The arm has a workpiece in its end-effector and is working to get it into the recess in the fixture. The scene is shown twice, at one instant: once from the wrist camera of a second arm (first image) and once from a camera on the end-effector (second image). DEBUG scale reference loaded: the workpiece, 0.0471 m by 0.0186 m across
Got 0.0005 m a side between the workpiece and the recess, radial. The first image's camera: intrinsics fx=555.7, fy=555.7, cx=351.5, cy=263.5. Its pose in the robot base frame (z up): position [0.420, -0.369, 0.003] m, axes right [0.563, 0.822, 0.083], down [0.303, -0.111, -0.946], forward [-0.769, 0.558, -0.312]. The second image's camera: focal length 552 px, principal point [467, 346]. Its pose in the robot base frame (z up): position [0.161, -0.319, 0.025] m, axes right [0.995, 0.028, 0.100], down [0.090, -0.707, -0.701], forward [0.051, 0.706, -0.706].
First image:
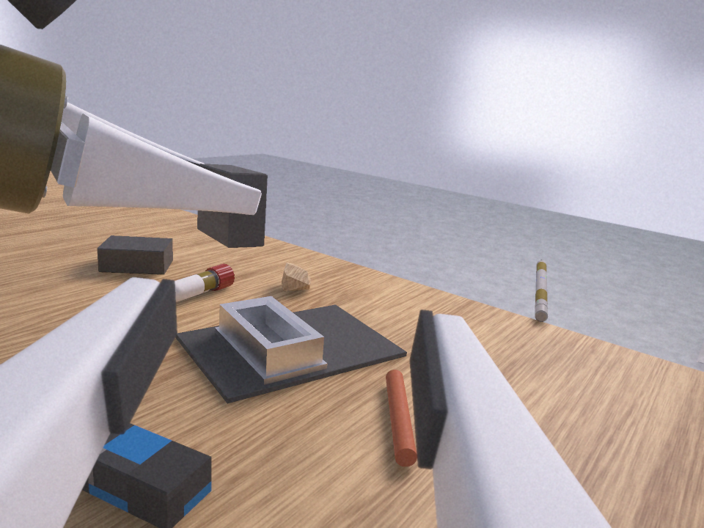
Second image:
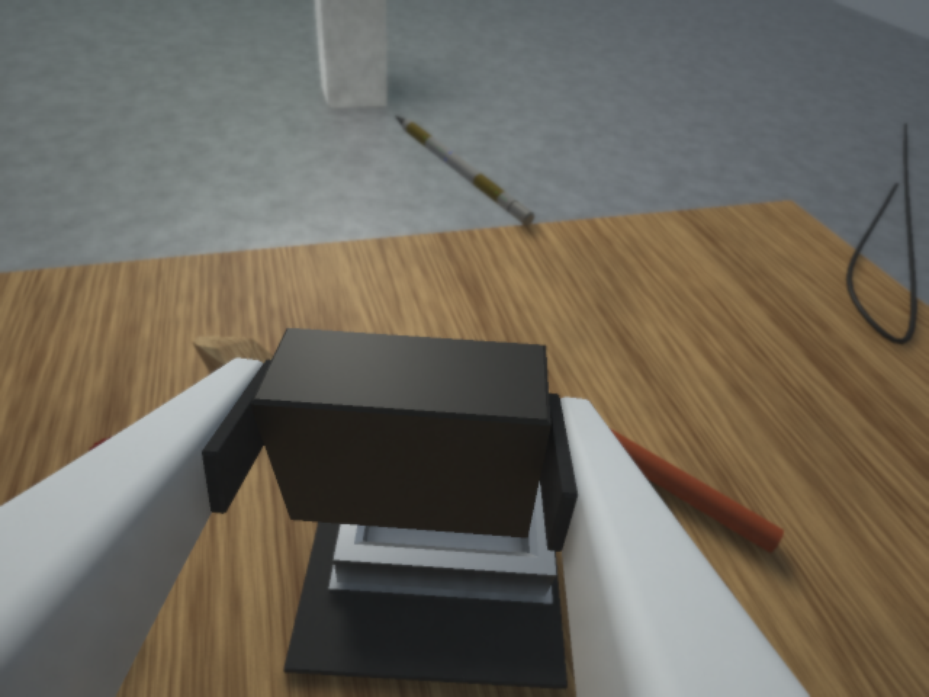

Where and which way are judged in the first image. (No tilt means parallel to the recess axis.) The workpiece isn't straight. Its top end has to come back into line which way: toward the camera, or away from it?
toward
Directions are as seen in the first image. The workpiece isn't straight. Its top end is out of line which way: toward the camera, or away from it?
away
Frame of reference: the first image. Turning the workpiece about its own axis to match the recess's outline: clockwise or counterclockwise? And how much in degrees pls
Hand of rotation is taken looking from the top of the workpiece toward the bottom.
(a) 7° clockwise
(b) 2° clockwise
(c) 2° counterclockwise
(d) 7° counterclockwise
c
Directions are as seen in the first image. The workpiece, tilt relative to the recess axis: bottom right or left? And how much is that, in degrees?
left, 1°
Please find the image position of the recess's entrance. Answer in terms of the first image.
[269, 319]
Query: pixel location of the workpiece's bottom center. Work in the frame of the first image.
[229, 237]
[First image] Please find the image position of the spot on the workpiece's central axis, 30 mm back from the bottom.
[231, 179]
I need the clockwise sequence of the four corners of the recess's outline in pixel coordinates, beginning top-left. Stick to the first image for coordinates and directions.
[235, 306], [266, 301], [306, 334], [273, 340]
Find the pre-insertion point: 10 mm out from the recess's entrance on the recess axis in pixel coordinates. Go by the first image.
[270, 302]
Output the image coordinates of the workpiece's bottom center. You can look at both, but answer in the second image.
[414, 490]
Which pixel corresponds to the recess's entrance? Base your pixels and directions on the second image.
[449, 512]
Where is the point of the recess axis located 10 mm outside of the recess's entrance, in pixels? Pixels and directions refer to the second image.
[451, 495]
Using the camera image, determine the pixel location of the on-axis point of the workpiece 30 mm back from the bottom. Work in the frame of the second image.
[409, 392]
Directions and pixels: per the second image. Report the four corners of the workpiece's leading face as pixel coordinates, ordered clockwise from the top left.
[318, 449], [523, 464], [523, 536], [295, 518]
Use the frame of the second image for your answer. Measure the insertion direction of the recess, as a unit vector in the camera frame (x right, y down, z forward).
[-0.10, 0.70, 0.71]
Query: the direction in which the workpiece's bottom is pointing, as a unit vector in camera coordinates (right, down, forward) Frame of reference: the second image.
[-0.03, 0.74, 0.67]
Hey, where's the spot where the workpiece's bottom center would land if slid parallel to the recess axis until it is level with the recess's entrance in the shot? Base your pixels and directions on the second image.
[409, 578]
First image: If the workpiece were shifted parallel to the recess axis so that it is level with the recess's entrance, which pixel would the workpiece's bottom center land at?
[227, 319]
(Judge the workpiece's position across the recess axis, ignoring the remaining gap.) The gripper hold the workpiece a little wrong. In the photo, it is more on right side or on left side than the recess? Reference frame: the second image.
Left side
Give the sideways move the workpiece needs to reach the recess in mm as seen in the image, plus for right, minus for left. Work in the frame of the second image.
+9 mm
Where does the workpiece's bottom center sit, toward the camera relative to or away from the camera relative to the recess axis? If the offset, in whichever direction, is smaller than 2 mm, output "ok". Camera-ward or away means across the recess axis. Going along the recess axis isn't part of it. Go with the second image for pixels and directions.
toward
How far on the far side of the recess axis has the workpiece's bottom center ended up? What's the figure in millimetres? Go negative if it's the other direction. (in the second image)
-20
